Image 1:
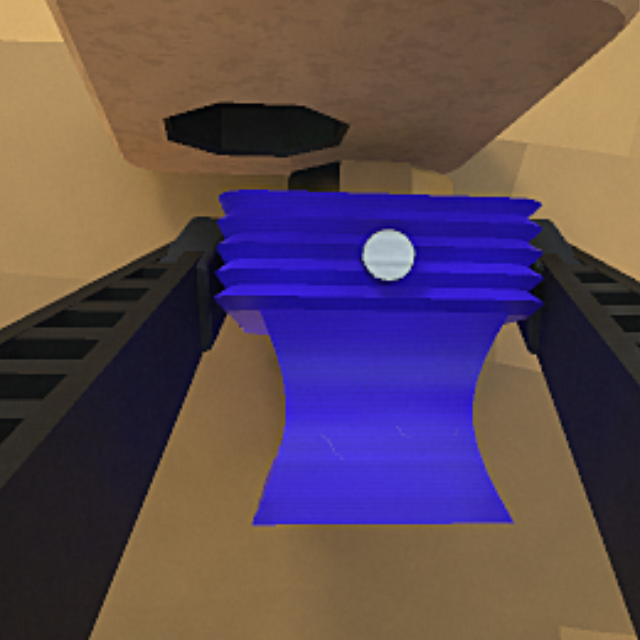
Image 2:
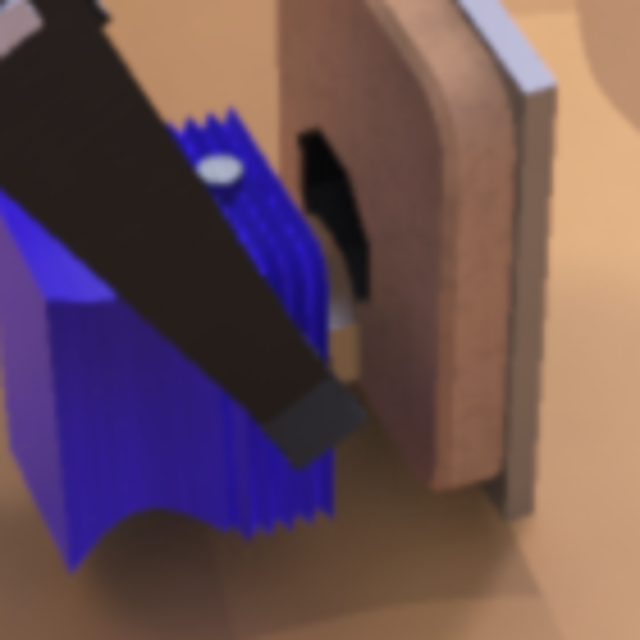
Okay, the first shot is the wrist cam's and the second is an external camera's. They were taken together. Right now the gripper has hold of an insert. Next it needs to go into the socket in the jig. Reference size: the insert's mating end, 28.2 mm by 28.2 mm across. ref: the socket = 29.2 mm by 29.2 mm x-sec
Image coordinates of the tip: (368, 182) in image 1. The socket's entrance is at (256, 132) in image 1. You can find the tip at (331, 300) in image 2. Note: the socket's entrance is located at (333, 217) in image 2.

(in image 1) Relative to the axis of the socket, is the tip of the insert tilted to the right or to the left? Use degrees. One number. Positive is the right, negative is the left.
1.9

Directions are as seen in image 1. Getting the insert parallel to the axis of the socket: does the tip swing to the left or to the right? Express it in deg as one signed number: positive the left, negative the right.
1.9

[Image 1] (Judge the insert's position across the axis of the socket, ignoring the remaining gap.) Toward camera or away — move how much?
1.6 mm toward the camera.

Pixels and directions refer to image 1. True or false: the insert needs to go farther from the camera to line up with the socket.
False
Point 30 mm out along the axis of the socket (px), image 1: (257, 303)
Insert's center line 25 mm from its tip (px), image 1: (367, 323)
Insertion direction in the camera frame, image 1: [-0.02, -0.99, 0.15]
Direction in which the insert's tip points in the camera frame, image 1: [0.01, -0.98, 0.17]
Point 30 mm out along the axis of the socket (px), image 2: (169, 264)
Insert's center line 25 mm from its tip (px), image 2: (190, 336)
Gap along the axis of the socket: 0.0086 m
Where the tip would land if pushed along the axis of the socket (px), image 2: (379, 286)
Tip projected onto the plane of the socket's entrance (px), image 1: (367, 135)

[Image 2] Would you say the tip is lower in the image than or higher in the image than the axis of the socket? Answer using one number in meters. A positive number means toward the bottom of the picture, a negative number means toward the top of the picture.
0.0134

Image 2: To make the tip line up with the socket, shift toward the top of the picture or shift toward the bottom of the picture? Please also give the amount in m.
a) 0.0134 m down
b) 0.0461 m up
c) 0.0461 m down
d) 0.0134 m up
d
